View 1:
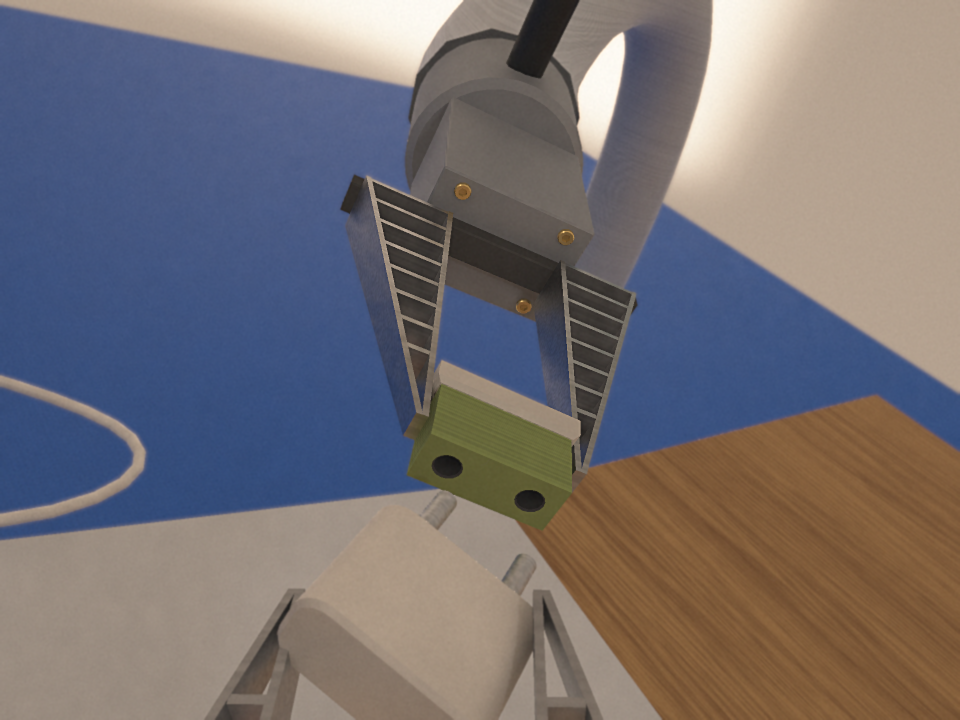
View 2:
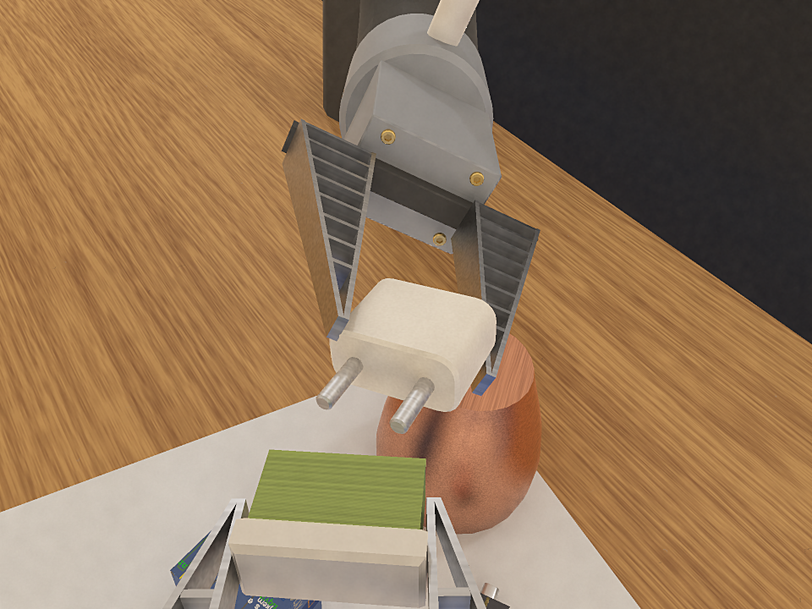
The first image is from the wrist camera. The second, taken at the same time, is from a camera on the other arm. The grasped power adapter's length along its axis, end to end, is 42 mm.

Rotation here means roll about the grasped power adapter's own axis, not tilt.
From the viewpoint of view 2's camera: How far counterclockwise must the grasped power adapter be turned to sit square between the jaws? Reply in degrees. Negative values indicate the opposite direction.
-31
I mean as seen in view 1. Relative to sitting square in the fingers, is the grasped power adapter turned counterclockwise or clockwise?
Clockwise
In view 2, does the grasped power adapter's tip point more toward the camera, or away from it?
Toward
